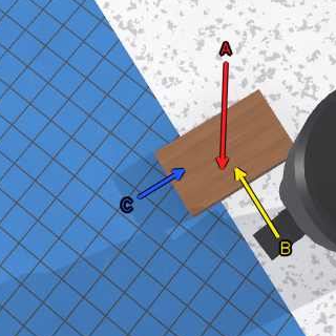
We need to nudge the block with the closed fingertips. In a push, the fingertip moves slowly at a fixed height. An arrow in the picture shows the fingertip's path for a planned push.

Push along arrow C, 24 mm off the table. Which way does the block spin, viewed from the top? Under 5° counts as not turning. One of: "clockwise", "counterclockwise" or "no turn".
no turn
